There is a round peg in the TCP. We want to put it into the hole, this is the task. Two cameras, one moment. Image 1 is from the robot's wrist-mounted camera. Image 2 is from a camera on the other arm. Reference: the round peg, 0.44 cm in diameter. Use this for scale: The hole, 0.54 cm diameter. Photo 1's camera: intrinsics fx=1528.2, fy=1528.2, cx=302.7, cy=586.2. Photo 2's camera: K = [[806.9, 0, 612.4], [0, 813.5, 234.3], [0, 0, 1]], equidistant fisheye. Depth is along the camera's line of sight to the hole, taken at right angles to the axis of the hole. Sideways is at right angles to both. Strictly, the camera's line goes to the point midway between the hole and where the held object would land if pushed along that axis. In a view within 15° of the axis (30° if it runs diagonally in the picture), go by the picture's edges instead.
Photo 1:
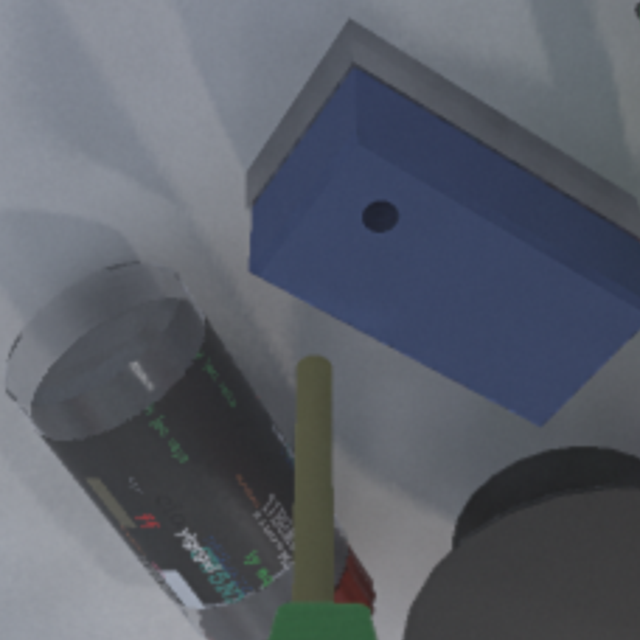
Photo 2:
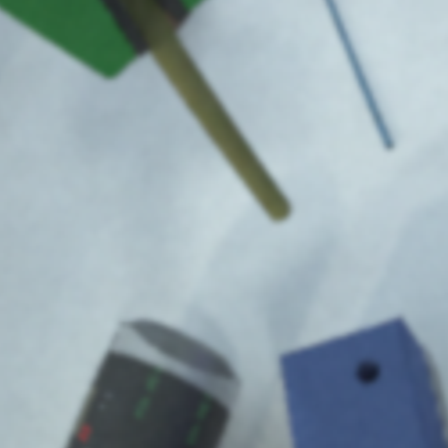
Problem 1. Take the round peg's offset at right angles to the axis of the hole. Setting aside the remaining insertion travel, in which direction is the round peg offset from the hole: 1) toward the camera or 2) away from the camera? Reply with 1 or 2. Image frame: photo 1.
1
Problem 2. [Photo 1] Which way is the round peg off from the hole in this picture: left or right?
left
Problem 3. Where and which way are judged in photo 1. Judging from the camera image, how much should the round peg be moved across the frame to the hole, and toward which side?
9.1 mm toward the right
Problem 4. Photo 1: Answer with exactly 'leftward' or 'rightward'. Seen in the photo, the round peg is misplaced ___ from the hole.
leftward
